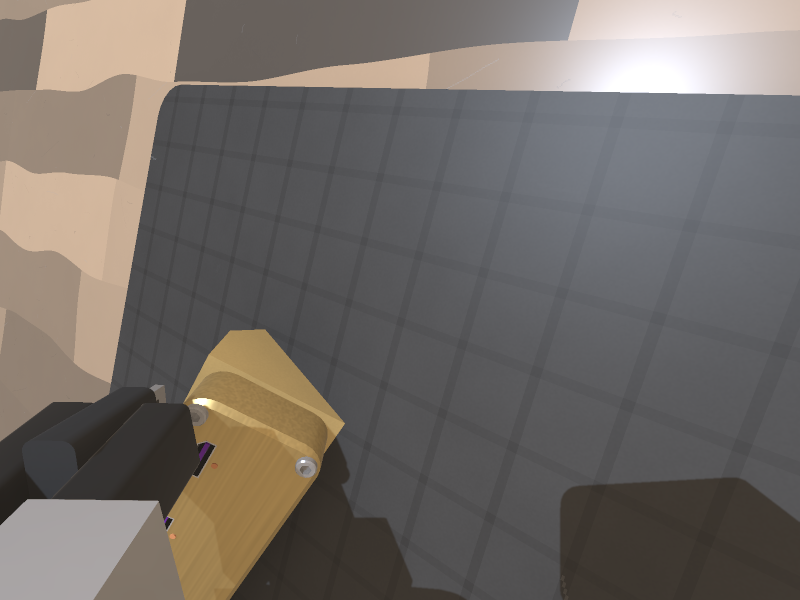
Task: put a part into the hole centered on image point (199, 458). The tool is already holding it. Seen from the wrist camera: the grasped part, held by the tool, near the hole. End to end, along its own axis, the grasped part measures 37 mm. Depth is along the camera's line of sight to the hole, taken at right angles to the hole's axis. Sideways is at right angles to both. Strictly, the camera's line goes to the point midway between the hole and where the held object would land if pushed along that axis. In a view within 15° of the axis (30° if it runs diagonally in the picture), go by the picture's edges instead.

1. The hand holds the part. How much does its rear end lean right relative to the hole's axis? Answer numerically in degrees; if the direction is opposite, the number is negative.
-6.7
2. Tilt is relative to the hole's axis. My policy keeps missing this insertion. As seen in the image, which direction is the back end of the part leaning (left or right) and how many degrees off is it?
Left, 6.7 degrees
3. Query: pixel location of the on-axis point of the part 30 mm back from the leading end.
(79, 468)
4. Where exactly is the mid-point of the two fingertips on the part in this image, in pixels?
(131, 430)
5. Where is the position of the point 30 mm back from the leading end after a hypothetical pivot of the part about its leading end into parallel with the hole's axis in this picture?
(85, 489)
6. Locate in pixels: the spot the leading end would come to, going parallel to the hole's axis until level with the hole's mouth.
(164, 401)
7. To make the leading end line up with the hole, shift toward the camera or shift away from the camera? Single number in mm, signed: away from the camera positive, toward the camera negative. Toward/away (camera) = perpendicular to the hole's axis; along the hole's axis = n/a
12
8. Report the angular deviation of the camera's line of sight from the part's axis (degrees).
37.8°
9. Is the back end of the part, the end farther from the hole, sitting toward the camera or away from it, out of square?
Toward the camera
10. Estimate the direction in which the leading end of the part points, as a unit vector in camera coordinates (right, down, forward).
[0.01, -0.18, 0.98]
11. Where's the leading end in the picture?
(159, 407)
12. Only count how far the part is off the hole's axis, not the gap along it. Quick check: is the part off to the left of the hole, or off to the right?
It's off to the left.
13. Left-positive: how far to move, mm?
-18 mm
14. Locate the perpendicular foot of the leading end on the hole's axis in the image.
(194, 465)
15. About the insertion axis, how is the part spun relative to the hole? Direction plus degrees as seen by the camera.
CCW 31.5°
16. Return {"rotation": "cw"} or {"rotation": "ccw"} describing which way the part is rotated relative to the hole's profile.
{"rotation": "ccw"}
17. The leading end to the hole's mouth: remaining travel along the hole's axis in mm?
3 mm
